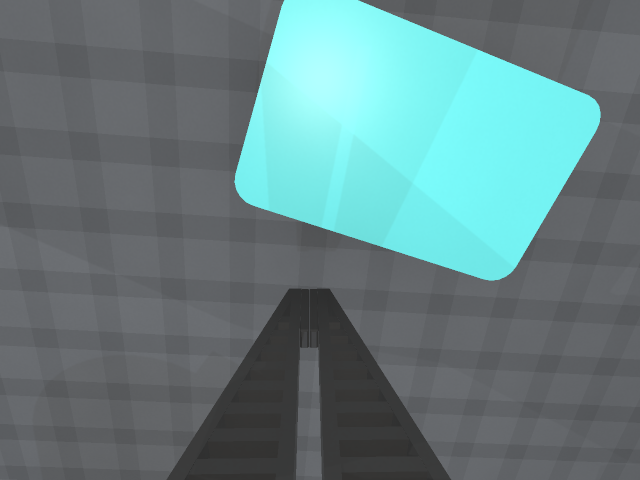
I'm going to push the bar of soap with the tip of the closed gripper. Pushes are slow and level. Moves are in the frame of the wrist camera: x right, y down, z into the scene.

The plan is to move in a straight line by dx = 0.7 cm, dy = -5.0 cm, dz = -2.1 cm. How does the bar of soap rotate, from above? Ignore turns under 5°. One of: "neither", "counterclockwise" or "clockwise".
clockwise

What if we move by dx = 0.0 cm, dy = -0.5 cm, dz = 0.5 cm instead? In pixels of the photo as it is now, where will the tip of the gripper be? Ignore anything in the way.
(309, 280)
